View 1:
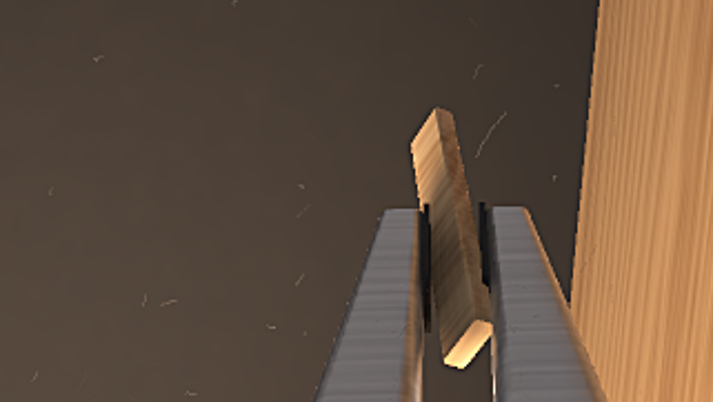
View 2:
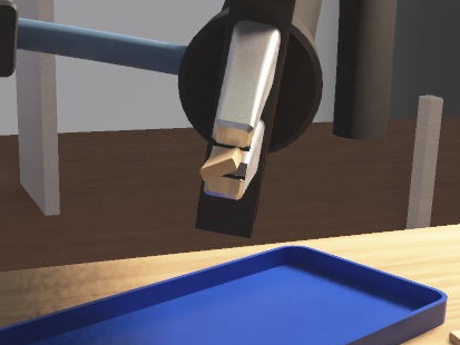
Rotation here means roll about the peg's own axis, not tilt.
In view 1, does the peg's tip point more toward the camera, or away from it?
Away
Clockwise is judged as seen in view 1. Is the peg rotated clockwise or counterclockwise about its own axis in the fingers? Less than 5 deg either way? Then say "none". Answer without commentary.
Clockwise
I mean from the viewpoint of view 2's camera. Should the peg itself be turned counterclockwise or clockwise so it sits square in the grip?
Clockwise
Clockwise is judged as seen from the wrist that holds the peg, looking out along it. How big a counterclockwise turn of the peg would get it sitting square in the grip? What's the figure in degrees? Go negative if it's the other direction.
31
